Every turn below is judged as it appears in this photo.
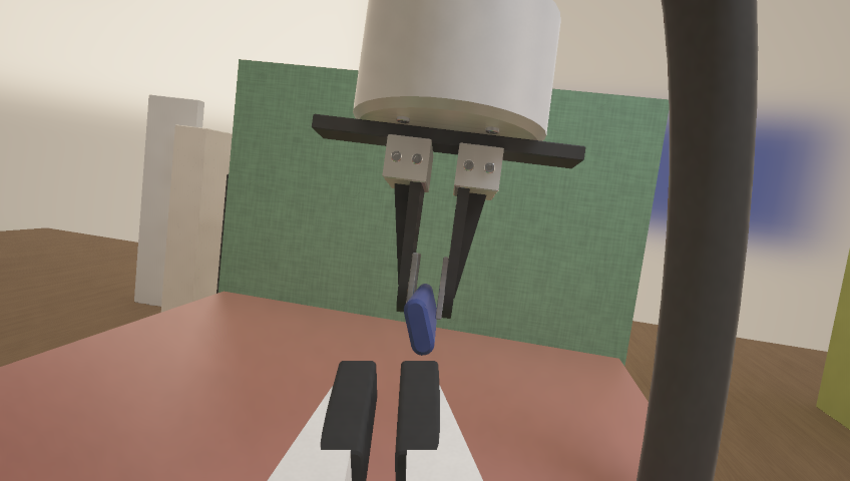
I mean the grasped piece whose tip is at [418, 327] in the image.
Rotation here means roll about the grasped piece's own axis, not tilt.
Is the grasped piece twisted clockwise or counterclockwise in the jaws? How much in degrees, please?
20° counterclockwise
